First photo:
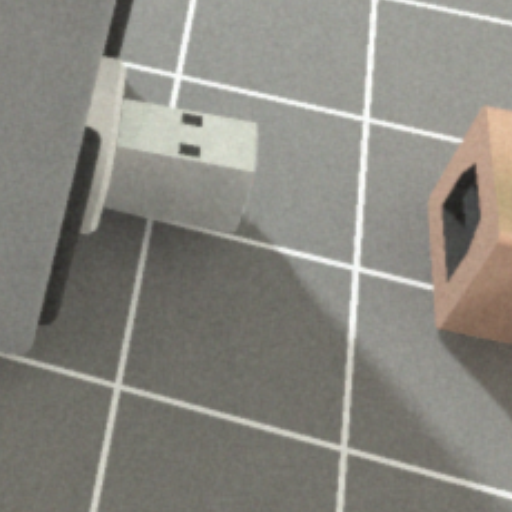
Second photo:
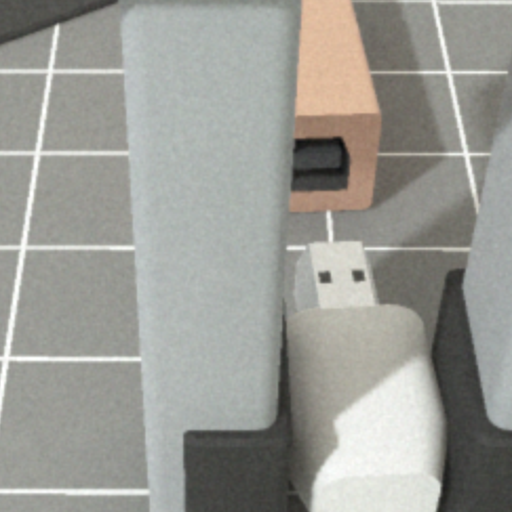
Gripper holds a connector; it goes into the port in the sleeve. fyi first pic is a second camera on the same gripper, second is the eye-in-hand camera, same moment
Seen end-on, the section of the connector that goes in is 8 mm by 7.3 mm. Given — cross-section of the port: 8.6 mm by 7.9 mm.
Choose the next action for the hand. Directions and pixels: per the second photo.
It's lined up and straight, so push it straight in.
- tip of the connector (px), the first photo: (247, 173)
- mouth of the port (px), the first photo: (460, 217)
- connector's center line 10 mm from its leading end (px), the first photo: (133, 151)
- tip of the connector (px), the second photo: (332, 265)
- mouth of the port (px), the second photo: (314, 165)
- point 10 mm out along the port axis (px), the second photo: (324, 219)
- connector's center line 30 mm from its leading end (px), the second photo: (372, 481)
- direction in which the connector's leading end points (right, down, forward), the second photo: [-0.06, -0.75, 0.65]
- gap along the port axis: 18.0 mm
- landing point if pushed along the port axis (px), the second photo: (312, 163)
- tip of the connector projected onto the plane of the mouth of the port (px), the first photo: (461, 214)
